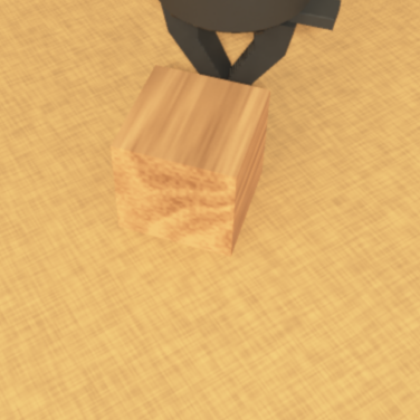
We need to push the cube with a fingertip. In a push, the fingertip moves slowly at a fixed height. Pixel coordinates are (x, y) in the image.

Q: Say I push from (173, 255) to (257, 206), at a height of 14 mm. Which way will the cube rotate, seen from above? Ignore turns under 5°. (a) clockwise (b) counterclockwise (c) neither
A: b
